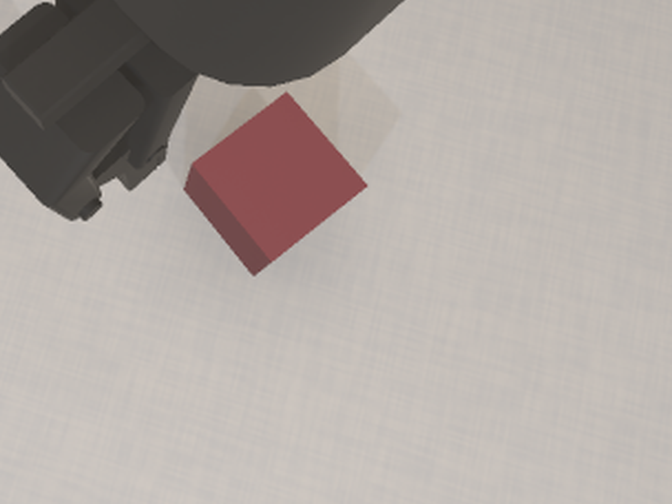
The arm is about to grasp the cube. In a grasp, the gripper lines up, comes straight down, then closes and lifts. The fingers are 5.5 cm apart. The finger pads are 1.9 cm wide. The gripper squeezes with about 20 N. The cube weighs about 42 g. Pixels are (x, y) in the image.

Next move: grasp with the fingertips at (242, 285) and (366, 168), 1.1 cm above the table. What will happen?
It's held firmly, and lifts cleanly.
